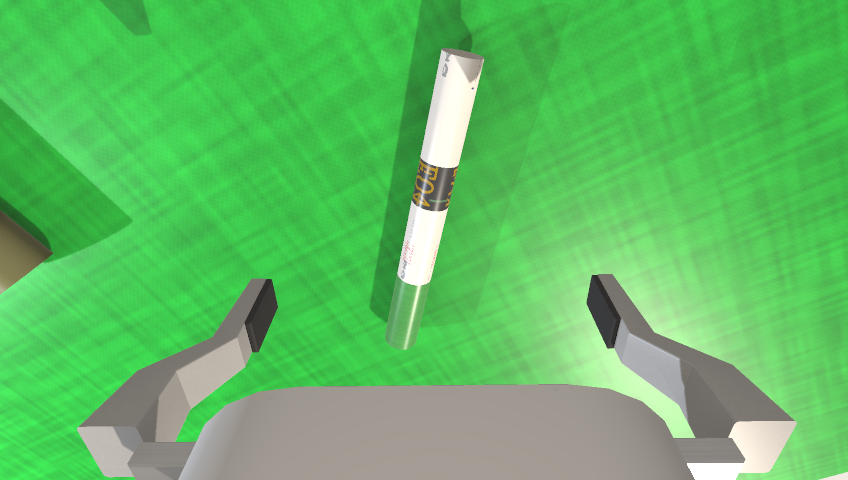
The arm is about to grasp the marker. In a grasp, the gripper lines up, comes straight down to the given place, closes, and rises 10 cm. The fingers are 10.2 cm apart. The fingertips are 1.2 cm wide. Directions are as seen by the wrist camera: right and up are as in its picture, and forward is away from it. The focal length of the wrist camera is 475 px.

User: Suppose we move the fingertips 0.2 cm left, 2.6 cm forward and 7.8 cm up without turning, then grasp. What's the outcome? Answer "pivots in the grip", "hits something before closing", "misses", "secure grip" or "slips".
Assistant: secure grip

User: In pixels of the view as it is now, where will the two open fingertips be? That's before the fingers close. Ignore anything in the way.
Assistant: [292, 80] and [560, 75]

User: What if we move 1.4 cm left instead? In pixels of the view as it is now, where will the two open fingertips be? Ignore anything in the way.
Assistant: [233, 292] and [545, 288]

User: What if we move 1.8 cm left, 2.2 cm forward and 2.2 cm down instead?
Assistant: [246, 344] and [519, 341]

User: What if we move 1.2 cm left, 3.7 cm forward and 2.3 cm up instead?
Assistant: [274, 224] and [526, 221]

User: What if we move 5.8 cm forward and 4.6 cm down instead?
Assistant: [315, 381] and [543, 379]
